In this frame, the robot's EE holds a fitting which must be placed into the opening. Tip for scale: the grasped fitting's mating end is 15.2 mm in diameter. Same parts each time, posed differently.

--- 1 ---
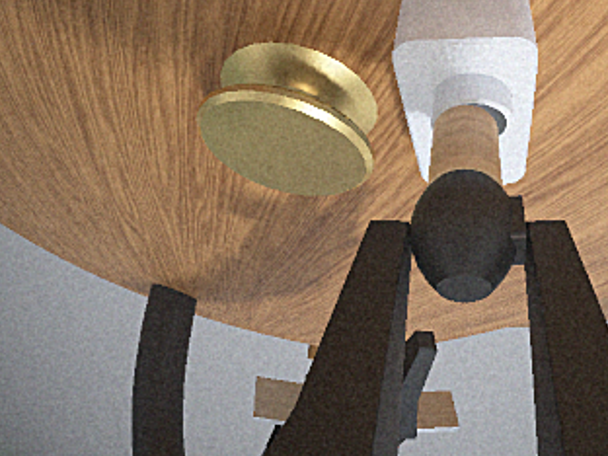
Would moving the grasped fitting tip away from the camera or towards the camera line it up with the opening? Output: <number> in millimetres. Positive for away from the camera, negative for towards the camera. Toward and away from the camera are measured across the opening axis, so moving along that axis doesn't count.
+1.2
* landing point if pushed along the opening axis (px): (465, 122)

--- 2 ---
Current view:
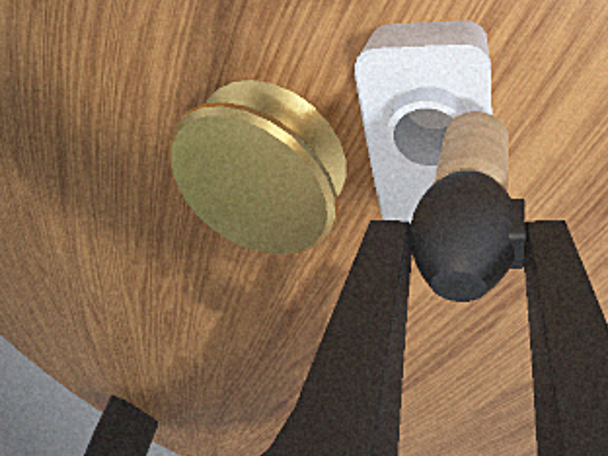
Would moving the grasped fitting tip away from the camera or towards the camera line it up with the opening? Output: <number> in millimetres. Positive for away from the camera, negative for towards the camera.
+1.8
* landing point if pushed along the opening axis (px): (476, 134)

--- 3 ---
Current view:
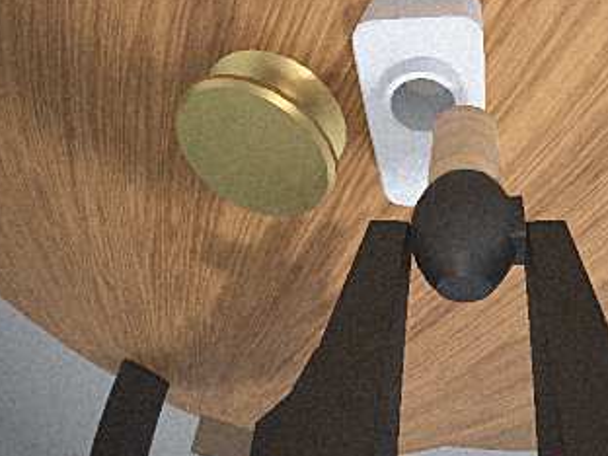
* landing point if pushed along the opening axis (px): (465, 108)

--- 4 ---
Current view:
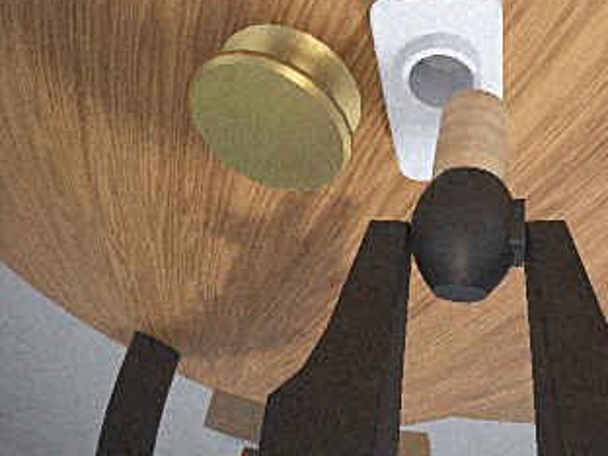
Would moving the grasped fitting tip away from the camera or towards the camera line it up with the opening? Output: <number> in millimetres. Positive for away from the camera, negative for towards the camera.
+1.0
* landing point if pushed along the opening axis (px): (475, 81)

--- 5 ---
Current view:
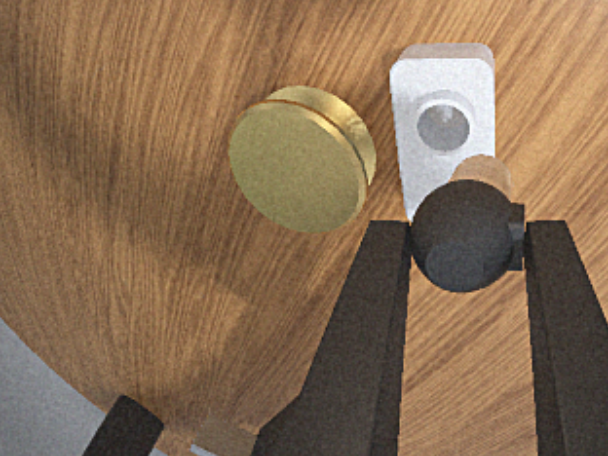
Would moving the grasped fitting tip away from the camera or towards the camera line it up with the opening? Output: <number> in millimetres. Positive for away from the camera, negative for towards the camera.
+2.5
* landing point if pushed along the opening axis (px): (485, 128)

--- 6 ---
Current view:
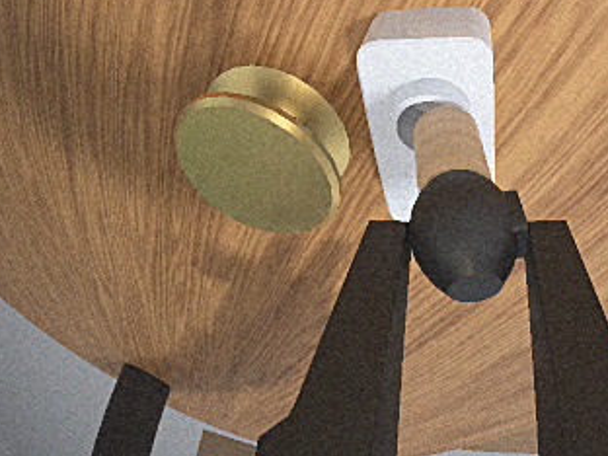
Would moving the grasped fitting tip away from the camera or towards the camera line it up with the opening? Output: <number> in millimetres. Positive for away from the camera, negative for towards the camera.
+2.2
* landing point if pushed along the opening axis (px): (445, 124)

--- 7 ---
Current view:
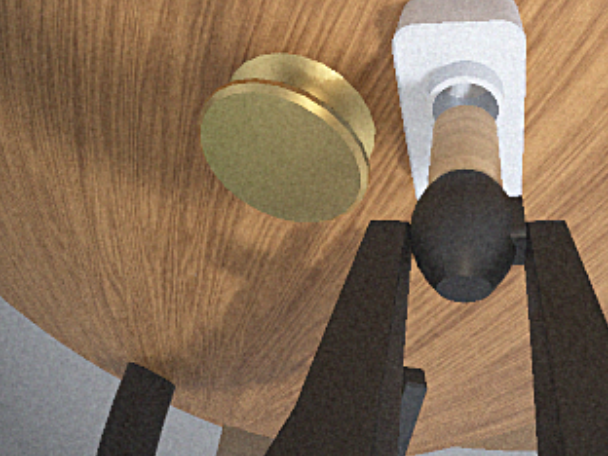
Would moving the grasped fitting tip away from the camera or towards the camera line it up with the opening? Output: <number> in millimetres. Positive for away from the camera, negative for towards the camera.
0.0
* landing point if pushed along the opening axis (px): (465, 110)

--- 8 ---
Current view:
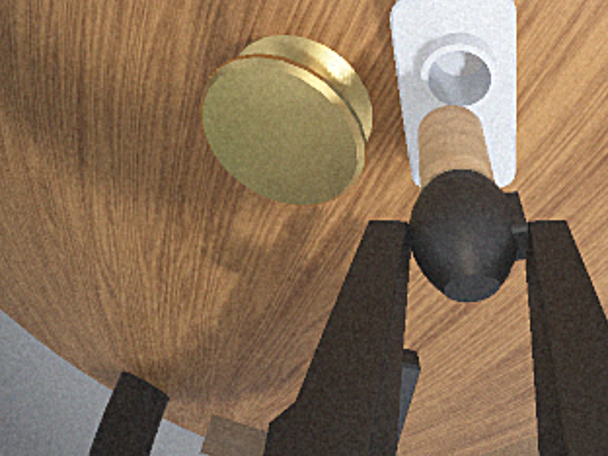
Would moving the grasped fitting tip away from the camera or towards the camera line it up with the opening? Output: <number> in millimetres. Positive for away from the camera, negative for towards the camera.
-5.2
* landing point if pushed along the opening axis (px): (452, 96)
